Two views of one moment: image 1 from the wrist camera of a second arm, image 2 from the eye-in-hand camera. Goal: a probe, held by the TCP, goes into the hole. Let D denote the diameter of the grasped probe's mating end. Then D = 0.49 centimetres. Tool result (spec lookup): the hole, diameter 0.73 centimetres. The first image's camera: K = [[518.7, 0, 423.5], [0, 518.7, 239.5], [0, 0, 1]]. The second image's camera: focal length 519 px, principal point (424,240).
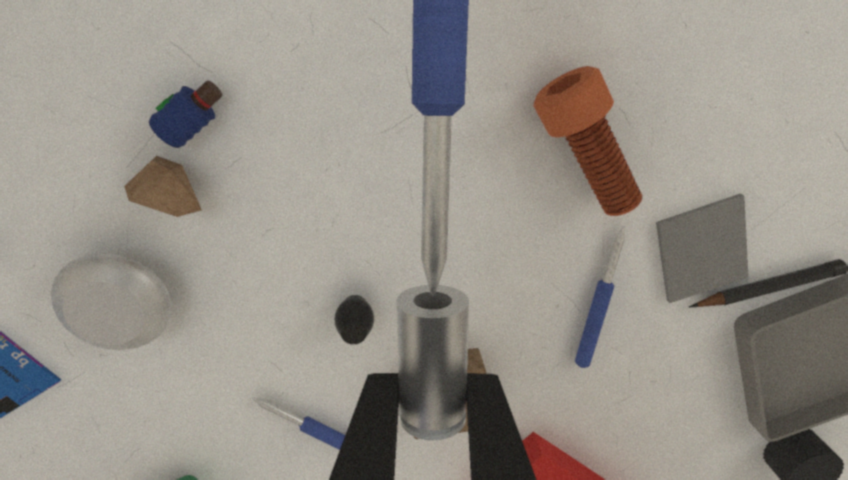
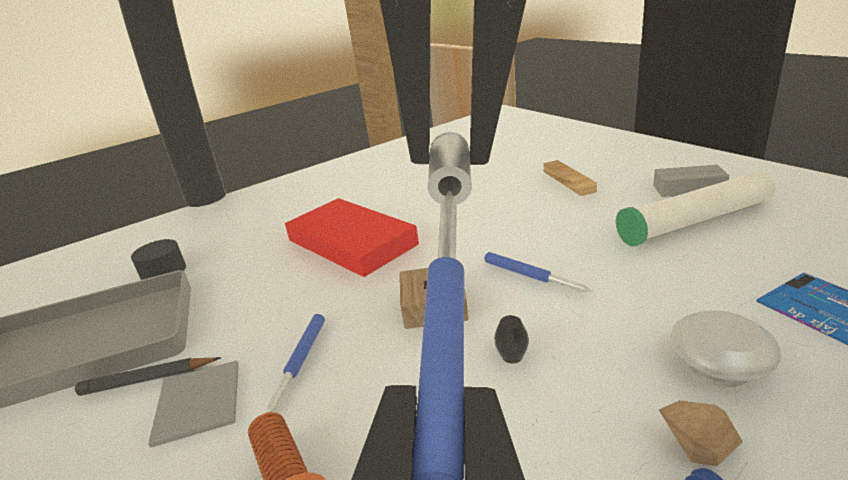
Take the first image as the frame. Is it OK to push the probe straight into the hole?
No. Tilt the probe's back end 6° toward the viewer, pivoting on its leading end. Move the probe 1.6 mm toward the viewer. Then guide it straight in.
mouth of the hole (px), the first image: (432,300)
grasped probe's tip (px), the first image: (432,295)
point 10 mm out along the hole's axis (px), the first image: (432,250)
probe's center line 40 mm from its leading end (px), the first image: (438,73)
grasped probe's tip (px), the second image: (449,191)
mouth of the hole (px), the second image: (449,186)
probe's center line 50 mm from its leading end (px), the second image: (444,314)
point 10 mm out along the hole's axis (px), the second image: (449,203)
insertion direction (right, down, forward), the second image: [0.04, -0.56, 0.83]
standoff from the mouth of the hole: 0.2 mm
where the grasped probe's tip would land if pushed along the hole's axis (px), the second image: (449,191)
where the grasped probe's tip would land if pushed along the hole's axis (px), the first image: (432,296)
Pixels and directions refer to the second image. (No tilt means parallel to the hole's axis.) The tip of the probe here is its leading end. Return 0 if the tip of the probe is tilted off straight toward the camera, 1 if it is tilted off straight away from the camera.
0
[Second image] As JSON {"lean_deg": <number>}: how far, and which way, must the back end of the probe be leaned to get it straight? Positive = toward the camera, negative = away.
{"lean_deg": 6}
